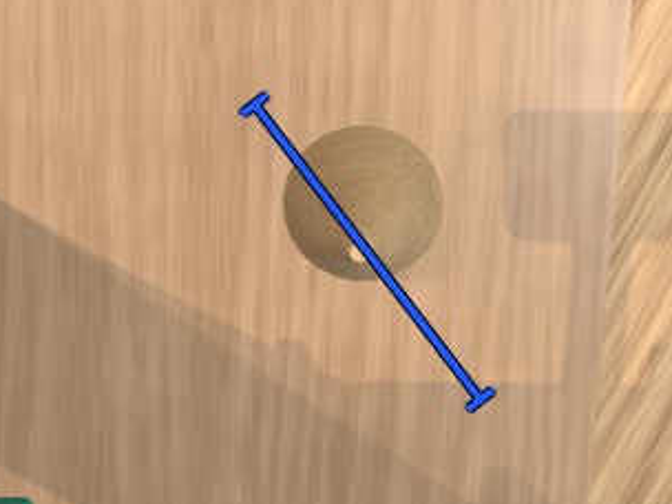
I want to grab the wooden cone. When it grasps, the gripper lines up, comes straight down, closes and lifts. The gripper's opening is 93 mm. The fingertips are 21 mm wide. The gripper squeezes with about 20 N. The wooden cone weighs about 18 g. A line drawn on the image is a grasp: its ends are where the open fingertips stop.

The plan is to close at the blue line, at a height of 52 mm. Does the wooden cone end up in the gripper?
No
